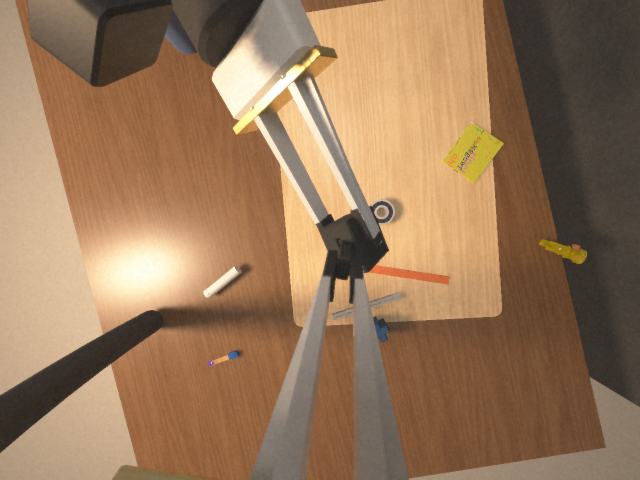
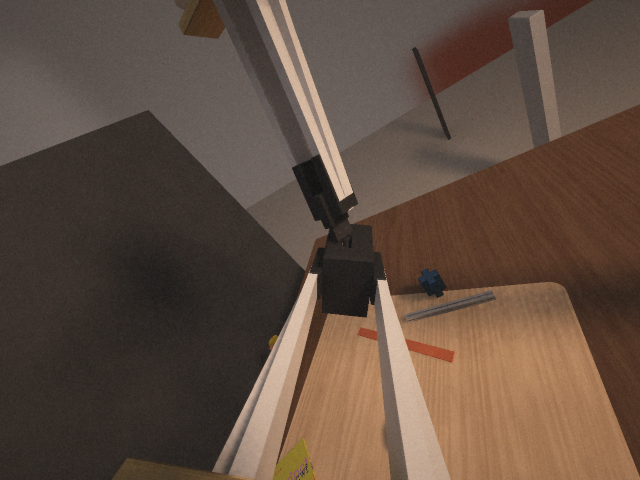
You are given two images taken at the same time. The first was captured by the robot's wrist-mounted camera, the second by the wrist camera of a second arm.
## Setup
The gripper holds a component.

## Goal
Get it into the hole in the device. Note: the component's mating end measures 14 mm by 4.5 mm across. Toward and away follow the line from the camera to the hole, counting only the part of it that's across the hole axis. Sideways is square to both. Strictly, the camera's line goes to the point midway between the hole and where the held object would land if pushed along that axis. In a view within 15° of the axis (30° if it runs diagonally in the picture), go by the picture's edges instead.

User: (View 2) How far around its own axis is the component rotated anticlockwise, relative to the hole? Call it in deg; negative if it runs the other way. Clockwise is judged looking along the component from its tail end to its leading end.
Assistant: -34
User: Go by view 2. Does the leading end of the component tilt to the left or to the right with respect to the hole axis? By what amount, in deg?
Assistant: 25° right
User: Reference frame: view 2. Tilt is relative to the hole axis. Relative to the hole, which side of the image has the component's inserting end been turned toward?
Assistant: Right
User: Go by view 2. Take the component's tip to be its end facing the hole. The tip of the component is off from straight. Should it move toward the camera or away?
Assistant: away
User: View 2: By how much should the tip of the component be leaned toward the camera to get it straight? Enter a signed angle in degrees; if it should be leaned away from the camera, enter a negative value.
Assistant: -12°
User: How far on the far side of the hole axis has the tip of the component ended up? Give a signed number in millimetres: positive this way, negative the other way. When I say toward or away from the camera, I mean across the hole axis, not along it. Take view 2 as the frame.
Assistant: 2
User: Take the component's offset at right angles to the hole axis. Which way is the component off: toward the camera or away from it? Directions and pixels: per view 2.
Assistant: Away from the camera, 2 mm.
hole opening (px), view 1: [341, 247]
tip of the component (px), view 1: [344, 249]
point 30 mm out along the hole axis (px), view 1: [318, 265]
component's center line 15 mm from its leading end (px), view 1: [344, 258]
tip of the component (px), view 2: [343, 236]
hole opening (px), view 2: [347, 240]
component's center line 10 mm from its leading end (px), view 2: [336, 221]
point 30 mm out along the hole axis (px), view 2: [350, 191]
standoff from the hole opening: 1 mm
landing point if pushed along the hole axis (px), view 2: [342, 238]
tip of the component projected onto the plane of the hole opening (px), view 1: [345, 248]
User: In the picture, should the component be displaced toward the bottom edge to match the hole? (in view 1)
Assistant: No
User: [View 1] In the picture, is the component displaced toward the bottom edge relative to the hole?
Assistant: Yes
